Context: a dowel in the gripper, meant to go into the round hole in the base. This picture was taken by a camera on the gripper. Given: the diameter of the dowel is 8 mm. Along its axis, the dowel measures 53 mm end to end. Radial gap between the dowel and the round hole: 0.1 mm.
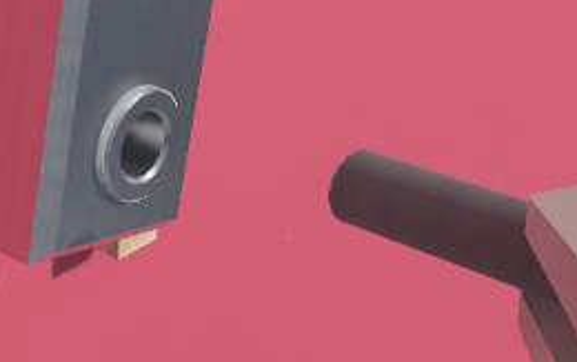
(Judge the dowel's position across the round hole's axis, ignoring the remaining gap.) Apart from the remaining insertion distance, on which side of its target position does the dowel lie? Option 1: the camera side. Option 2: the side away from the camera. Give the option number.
2

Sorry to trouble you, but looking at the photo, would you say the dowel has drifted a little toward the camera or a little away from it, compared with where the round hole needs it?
away

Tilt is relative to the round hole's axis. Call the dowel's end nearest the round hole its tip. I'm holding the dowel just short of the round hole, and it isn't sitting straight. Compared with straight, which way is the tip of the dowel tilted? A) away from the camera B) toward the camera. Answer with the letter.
A

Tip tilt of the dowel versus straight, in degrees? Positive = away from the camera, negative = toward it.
+3°

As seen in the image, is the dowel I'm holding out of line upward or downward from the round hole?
upward

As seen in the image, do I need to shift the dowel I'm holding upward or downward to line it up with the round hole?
downward

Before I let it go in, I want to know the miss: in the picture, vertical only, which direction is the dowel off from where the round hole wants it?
Up
